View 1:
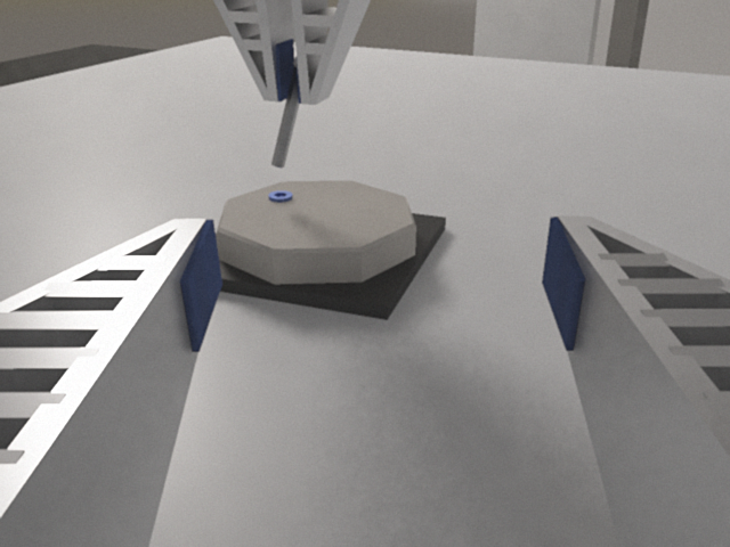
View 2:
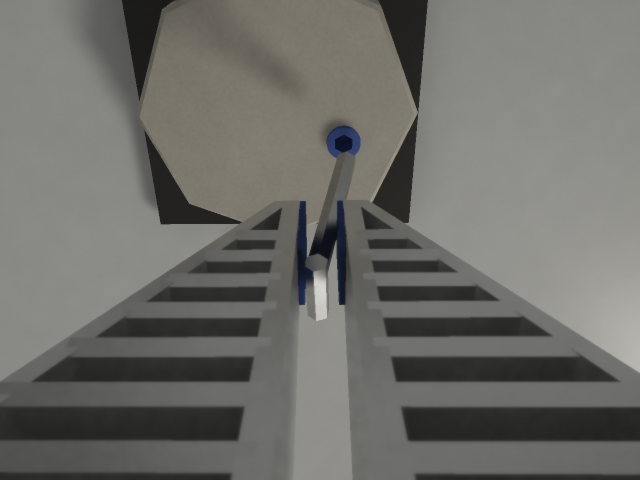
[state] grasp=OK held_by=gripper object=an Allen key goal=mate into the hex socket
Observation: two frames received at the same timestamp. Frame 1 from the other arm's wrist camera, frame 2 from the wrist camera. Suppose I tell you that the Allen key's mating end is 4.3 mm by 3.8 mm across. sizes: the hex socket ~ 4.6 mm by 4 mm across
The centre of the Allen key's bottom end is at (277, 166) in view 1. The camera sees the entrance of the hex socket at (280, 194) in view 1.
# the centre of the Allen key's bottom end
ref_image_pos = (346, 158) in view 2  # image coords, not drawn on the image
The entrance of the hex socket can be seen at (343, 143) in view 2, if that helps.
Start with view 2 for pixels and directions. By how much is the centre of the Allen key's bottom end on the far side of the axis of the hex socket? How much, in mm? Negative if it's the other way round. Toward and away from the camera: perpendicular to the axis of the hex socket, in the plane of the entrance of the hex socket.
-0.4
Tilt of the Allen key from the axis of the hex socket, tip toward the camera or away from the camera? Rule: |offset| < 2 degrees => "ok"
toward
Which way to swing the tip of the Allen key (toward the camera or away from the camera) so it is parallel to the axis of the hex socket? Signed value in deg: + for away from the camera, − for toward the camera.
12
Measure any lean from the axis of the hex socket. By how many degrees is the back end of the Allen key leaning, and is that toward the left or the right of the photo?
13°, toward the left.
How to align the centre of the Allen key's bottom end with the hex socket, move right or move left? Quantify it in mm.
left, 0.4 mm
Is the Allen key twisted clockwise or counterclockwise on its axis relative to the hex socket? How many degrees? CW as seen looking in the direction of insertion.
0 degrees
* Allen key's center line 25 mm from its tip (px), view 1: (296, 89)
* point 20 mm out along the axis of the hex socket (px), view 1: (277, 134)
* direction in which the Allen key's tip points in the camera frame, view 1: [-0.26, 0.92, 0.28]
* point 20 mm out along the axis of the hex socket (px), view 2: (347, 181)
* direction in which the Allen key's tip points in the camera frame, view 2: [0.21, -0.70, 0.69]
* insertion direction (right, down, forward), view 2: [0.02, -0.52, 0.85]
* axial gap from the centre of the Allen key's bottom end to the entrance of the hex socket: 9.7 mm
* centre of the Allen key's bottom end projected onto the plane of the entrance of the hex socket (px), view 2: (345, 142)
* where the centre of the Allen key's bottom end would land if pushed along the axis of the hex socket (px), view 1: (279, 195)
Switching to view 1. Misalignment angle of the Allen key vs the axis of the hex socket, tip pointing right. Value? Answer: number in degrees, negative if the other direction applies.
-16
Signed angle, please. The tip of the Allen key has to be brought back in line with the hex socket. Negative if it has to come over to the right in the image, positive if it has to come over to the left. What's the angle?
-16°
